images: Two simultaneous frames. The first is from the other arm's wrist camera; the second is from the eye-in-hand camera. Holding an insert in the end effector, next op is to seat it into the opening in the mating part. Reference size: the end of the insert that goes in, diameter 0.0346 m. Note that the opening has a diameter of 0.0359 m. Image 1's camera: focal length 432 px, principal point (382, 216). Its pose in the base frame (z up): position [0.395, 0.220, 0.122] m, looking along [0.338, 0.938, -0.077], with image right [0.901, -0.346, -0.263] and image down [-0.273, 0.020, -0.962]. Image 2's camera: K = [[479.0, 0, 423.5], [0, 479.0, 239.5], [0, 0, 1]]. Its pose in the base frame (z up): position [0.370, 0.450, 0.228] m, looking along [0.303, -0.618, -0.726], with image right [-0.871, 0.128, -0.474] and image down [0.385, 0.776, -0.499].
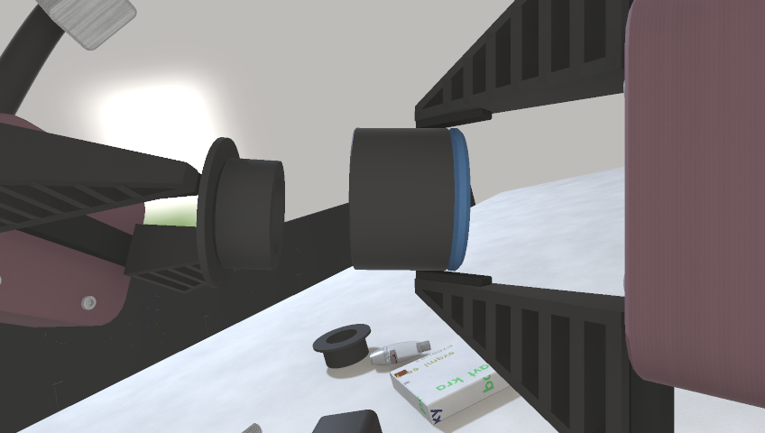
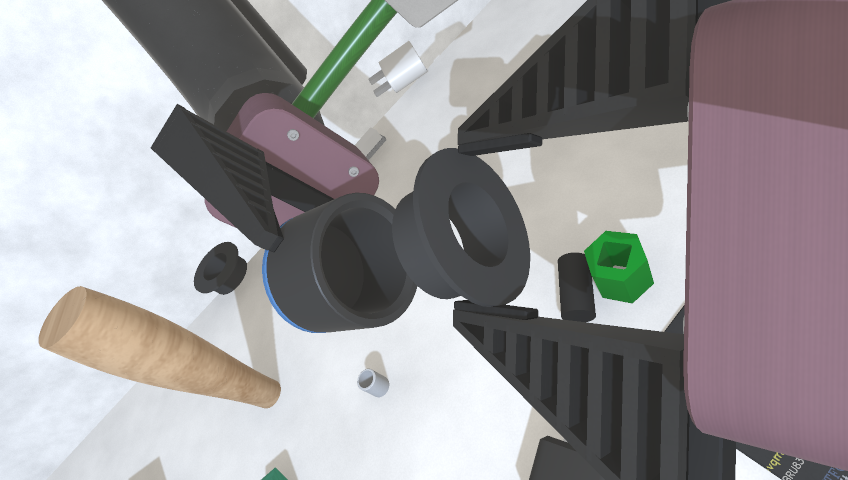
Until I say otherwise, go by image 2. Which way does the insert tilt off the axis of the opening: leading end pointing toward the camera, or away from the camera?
toward

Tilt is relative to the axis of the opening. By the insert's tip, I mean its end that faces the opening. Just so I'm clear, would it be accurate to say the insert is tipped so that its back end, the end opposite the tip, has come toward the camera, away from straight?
No

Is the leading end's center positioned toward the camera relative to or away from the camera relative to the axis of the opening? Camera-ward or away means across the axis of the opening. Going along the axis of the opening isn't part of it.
away

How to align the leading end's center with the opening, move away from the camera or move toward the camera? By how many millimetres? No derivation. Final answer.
toward, 5.9 mm

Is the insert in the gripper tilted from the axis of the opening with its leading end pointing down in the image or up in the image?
down

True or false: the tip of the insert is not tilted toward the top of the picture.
True
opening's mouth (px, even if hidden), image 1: (355, 199)
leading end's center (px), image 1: (278, 215)
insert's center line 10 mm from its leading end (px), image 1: (246, 213)
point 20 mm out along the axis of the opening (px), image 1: (294, 198)
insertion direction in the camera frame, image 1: [1.00, 0.01, -0.02]
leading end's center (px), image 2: (435, 243)
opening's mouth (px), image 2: (371, 258)
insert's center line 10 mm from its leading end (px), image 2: (459, 233)
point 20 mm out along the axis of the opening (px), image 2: (411, 247)
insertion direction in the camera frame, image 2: [-0.70, 0.19, 0.69]
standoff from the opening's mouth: 24.5 mm
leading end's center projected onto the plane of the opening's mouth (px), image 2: (384, 257)
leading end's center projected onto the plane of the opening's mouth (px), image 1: (354, 216)

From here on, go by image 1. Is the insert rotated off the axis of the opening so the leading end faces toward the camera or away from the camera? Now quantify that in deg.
away, 7°

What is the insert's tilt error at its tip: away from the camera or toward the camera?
The tip is off by 7° away from the camera.
